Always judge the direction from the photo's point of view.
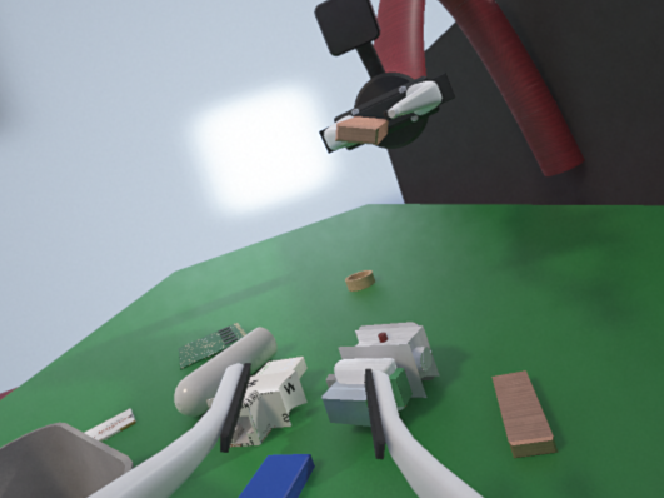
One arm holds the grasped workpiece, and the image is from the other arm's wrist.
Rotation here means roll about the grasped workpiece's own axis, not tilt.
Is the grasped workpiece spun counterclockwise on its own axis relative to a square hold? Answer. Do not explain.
No
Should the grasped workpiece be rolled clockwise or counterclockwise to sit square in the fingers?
Counterclockwise
